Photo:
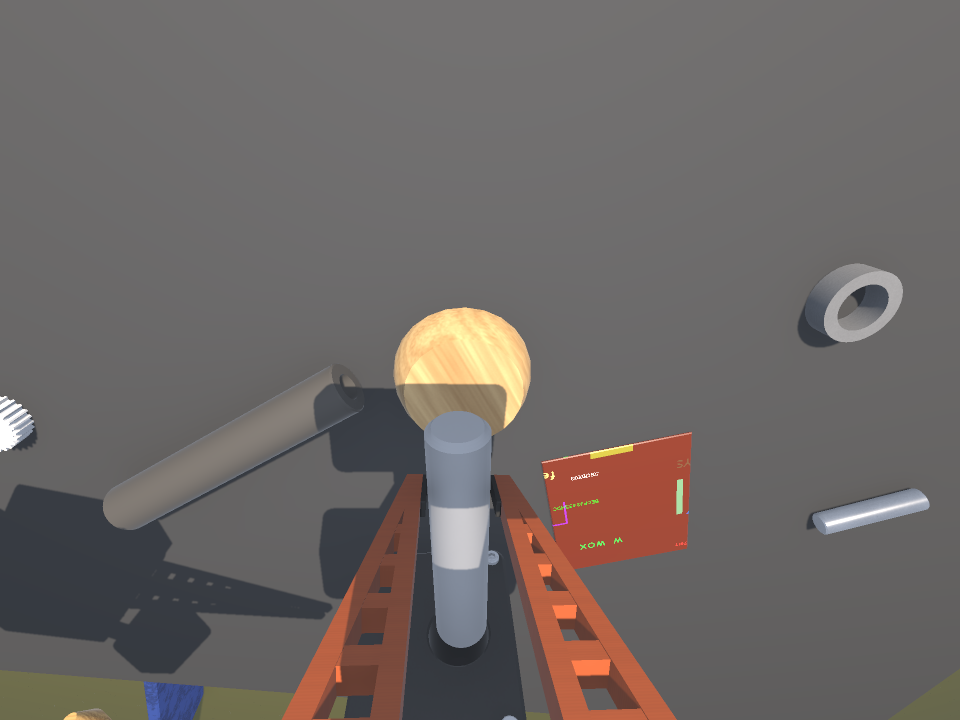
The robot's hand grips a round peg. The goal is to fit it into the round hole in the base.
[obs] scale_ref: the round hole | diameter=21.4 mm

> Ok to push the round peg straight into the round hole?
Yes. It's lined up and straight, so push it straight in.
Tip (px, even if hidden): [461, 624]
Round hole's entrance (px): [458, 632]
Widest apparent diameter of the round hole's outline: 61 px
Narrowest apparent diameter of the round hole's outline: 59 px
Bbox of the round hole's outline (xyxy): [428, 604, 488, 664]
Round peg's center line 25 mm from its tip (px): [460, 578]
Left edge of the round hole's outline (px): [428, 634]
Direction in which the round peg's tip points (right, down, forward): [0.00, 0.88, 0.48]
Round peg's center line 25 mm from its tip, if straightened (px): [460, 578]
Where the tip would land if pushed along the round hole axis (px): [461, 636]
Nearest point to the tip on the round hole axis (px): [458, 621]
